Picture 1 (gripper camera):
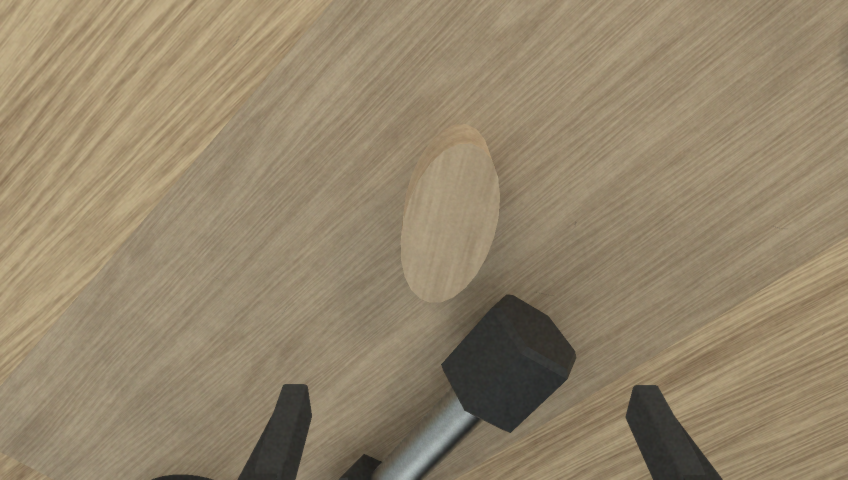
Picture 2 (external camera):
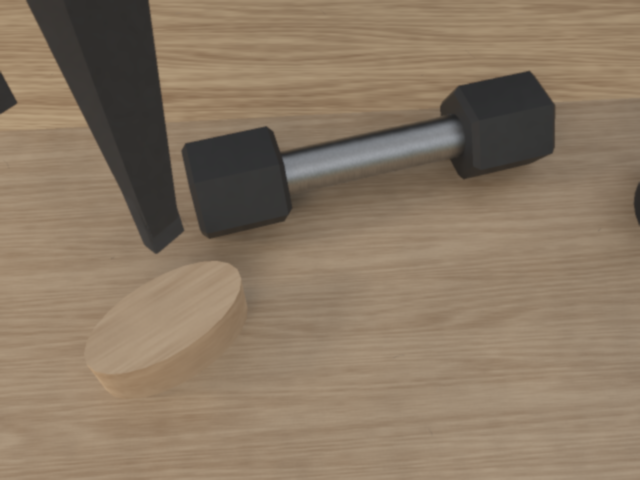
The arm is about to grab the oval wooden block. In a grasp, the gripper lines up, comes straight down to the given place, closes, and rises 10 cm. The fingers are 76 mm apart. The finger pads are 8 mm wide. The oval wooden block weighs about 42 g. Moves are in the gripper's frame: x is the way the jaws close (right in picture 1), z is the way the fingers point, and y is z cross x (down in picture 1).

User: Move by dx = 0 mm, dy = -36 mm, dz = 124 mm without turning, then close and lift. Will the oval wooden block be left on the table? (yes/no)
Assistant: yes
